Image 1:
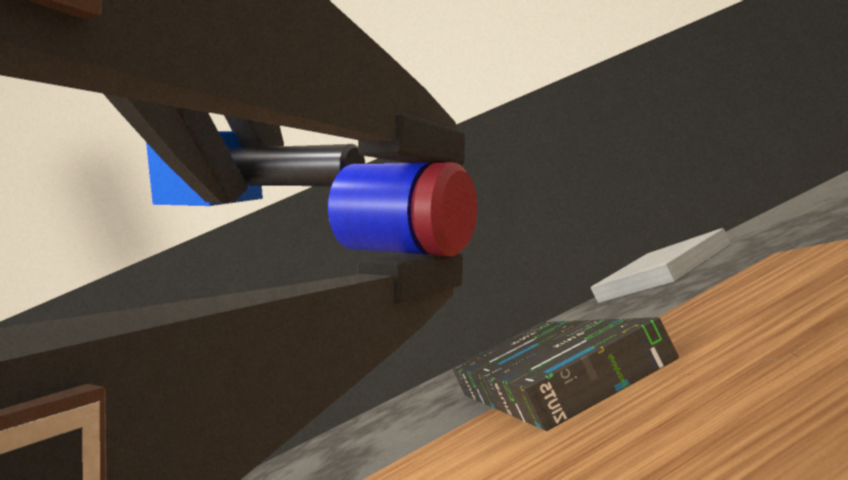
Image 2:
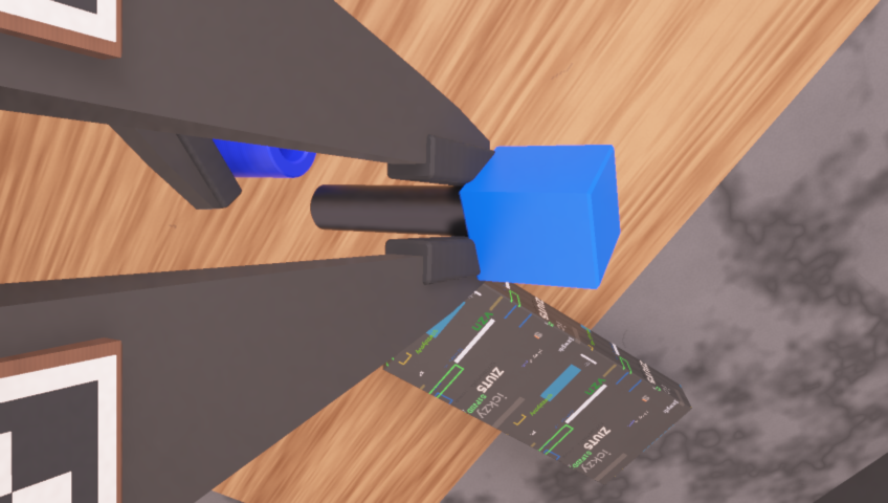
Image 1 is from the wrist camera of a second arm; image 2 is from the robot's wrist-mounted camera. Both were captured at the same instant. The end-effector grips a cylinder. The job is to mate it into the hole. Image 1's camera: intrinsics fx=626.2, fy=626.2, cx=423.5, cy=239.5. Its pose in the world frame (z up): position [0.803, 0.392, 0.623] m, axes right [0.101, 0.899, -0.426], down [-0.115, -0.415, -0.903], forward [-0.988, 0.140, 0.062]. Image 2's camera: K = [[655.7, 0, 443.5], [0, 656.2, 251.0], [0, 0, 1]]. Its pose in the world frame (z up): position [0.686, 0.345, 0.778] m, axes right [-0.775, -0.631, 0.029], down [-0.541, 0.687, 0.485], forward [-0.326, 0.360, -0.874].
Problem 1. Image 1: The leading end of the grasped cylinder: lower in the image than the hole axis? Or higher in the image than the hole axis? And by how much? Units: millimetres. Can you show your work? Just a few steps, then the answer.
Tip at (355, 165), hole at (353, 207)
Gap along the axis ≈ 8.1 mm
Pushed straight in, it lands at (385, 164)
Its miss has a component of 42.5 px up in the image
Scale that way ≈ 4.82 px/mm
Offset = 42.5 / 4.82 = 8.8 mm
So: 8.8 mm higher
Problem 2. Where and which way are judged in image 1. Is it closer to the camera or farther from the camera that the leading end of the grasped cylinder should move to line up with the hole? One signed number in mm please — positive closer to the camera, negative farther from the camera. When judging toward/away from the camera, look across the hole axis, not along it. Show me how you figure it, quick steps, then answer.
Image 1: tip at (355, 165), hole at (353, 207)
Image 2: tip at (321, 207), hole at (294, 138)
Let g be the gap along the axis, d the offset away from image 1's camera, and s the offset downward in image 1
s ≈ -8.8 mm
In image 1 it looks -0.2 mm out along the axis: 0.8 g - 0.6 d - 0.03 s = -0.2
In image 2 it looks 14.4 mm across the axis (down is positive): 0.89 d - 0.46 s = 14.4
Solving: g = 8.1 mm, d = 11.6 mm
So: 11.6
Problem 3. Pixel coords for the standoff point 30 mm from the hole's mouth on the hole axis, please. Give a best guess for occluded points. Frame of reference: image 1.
(246, 204)
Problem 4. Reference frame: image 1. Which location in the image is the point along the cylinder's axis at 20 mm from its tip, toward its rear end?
(287, 166)
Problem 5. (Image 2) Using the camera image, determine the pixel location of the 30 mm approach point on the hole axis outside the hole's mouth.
(416, 134)
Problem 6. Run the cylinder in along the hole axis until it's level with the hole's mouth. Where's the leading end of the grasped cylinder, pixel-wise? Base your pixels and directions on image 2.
(291, 206)
